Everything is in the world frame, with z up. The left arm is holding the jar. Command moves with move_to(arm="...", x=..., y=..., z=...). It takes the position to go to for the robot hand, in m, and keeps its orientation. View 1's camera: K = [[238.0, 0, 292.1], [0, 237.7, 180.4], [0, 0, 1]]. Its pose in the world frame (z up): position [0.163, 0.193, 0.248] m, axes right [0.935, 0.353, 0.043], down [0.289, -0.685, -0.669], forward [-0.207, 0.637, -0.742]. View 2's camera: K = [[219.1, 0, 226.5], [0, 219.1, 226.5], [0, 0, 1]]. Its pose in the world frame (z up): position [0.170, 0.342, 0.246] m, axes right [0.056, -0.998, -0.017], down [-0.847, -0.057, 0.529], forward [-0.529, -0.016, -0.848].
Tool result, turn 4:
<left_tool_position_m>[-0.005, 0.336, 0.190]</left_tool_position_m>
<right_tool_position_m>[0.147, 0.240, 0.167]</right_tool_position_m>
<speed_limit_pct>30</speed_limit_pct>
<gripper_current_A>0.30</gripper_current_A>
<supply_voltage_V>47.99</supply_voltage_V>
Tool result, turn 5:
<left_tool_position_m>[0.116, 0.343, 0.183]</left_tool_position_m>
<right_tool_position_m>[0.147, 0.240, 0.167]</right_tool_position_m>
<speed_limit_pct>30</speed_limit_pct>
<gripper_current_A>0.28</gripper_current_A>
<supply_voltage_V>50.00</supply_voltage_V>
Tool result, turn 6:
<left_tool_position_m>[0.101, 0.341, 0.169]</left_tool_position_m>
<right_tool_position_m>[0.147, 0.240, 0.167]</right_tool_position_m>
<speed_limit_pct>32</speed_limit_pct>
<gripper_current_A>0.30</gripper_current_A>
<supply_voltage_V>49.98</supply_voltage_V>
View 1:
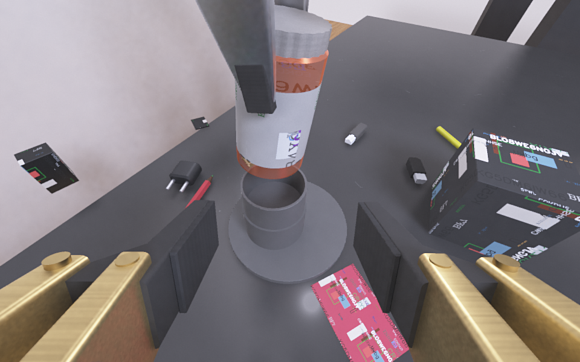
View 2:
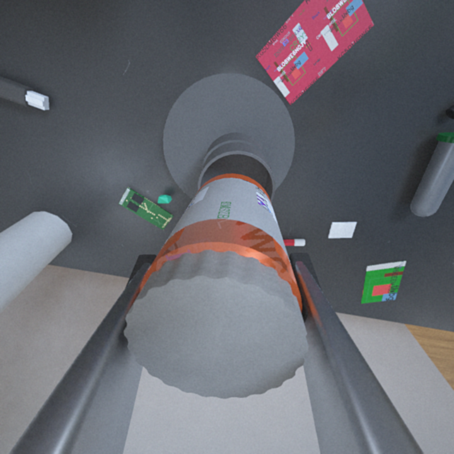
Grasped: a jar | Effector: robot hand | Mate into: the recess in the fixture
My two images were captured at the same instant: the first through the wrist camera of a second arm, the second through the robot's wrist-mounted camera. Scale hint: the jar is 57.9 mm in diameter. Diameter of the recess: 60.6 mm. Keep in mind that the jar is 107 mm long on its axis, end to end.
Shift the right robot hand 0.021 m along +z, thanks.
move_to(arm="right", x=0.147, y=0.240, z=0.188)
